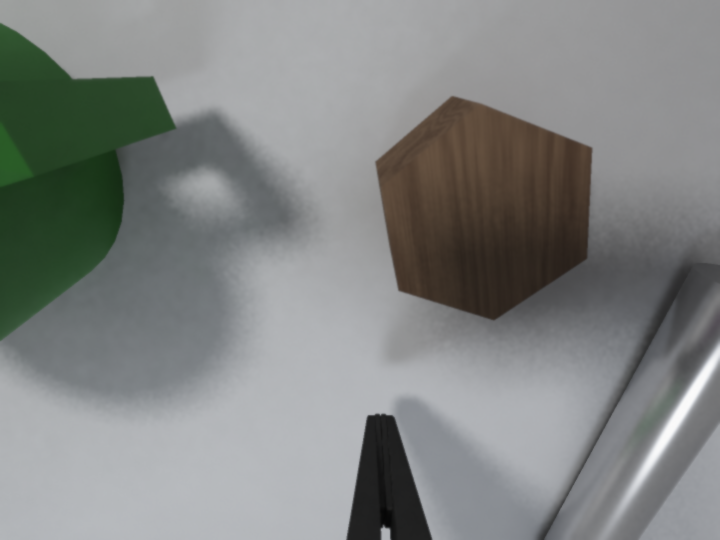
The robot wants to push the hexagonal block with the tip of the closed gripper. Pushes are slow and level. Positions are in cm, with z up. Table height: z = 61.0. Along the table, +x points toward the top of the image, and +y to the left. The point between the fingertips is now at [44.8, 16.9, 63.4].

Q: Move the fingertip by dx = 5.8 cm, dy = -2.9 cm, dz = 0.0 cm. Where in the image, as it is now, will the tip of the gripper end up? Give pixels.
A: [491, 261]

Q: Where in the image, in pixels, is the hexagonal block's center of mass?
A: [472, 206]

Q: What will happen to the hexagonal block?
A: It slides, and turns counterclockwise by about 20° (seen from above).
